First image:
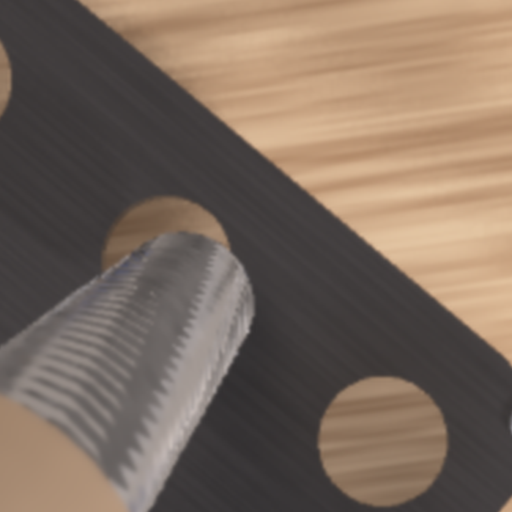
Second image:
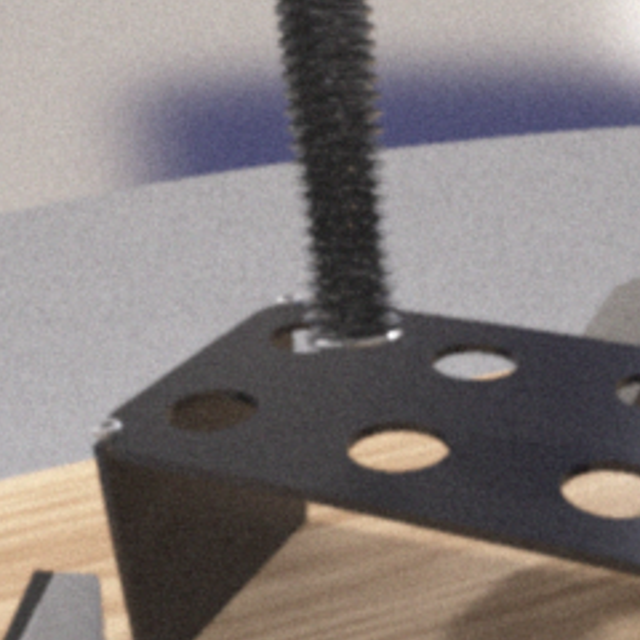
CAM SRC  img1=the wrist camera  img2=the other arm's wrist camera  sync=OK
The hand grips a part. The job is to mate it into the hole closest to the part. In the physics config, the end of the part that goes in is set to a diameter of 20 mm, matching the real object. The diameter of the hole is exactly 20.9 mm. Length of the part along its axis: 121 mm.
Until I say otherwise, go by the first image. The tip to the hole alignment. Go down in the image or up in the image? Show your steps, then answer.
Tip at [186, 299], hole at [166, 261]
Gap along the axis ≈ 20.3 mm
Pushed straight in, it lands at [205, 311]
Its miss has a component of 49.5 px down in the image
Scale that way ≈ 6.34 px/mm
Offset = 49.5 / 6.34 = 7.8 mm
Final answer: Up
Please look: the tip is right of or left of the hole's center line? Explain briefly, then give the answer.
Tip at [186, 299], hole at [166, 261]
Gap along the axis ≈ 20.3 mm
Pushed straight in, it lands at [205, 311]
Its miss has a component of 39.0 px right
Scale that way ≈ 6.22 px/mm
Offset = 39.0 / 6.22 = 6.3 mm
Final answer: Right
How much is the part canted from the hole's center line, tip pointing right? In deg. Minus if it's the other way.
+1
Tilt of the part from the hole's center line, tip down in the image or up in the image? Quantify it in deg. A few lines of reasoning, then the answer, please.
Tip at [186, 299]
50 mm back along its center line: [107, 389]
If it were straight, that would be at [114, 252]
The difference has a component of 134.8 px down in the image
At about 9.73 px/mm, that's 134.8 / 9.73 = 13.9 mm
Its tail end leans asin(13.9 / 50) = 16° that way, so its tip points up in the image
Final answer: 16° up
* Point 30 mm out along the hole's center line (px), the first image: [129, 233]
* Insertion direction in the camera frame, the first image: [0.02, -0.07, 1.00]
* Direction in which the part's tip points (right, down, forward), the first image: [0.05, -0.34, 0.94]
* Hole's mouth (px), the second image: [398, 444]
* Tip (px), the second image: [354, 342]
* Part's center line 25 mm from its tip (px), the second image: [343, 217]
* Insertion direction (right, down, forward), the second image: [0.06, 0.85, 0.53]
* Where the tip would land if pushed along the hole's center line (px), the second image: [359, 432]
